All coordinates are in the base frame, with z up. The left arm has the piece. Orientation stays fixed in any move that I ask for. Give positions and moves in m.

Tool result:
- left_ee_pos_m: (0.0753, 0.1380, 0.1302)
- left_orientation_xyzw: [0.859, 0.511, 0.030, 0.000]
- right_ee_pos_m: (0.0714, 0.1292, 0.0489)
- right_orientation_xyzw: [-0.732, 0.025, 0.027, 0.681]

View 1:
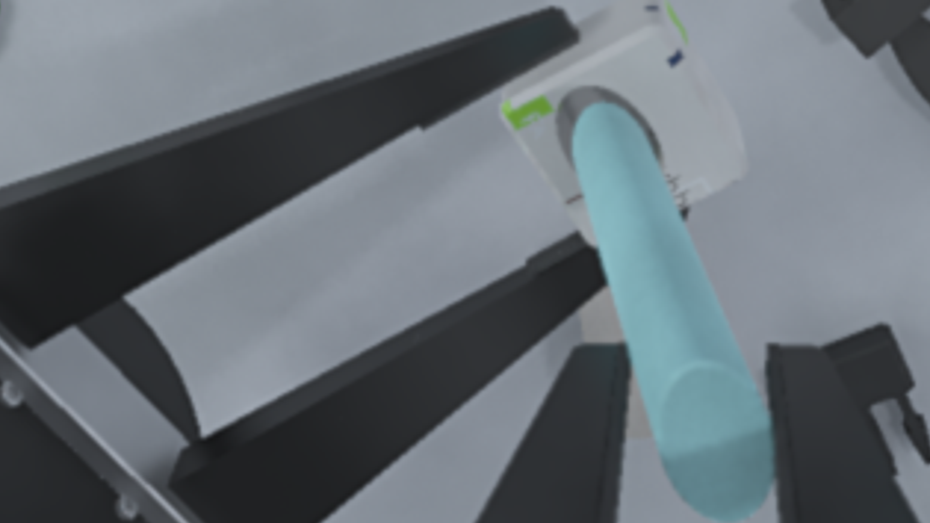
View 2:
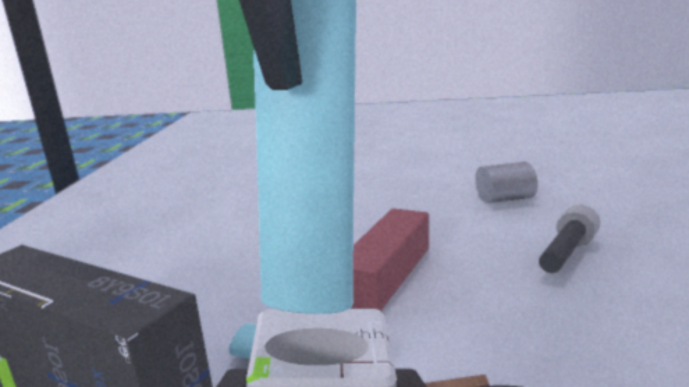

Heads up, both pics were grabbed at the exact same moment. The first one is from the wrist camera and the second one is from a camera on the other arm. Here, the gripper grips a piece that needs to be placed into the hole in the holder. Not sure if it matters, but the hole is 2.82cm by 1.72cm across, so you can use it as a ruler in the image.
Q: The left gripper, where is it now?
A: (0.0753, 0.1380, 0.1302)

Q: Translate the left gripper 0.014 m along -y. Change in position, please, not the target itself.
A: (0.0000, -0.0140, 0.0000)
